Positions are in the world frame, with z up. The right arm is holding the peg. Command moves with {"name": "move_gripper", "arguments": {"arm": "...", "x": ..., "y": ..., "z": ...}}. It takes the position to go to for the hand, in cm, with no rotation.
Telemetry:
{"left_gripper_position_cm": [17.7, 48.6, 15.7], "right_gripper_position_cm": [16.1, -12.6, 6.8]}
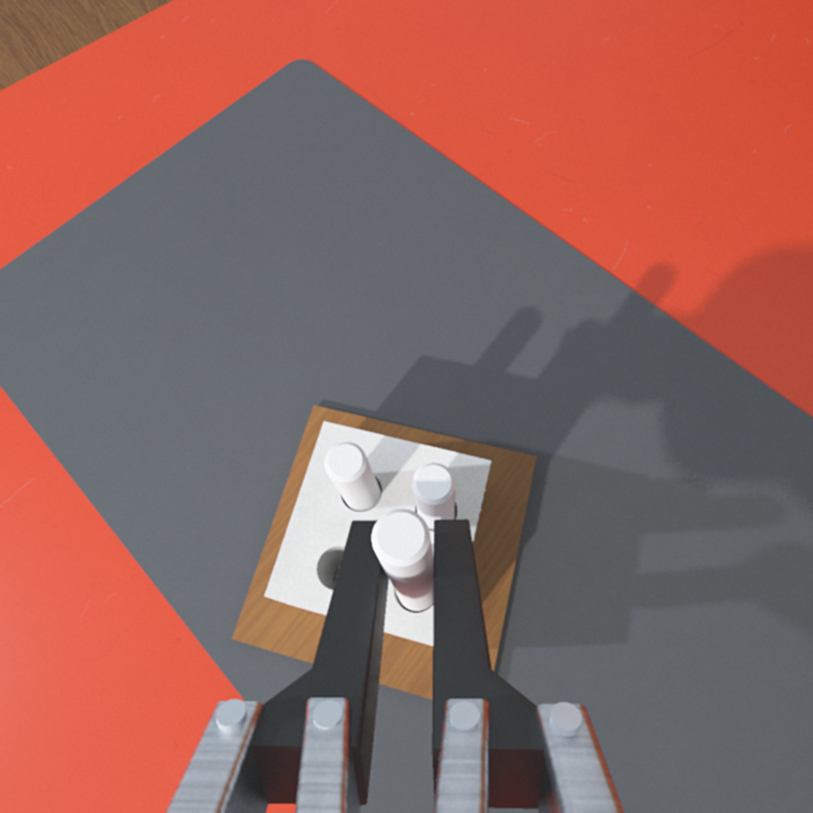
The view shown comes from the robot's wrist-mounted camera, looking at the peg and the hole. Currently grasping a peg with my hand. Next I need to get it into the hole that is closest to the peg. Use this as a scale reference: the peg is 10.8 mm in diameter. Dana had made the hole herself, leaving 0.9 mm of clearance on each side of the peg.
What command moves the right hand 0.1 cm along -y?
{"name": "move_gripper", "arguments": {"arm": "right", "x": 16.1, "y": -12.7, "z": 6.8}}
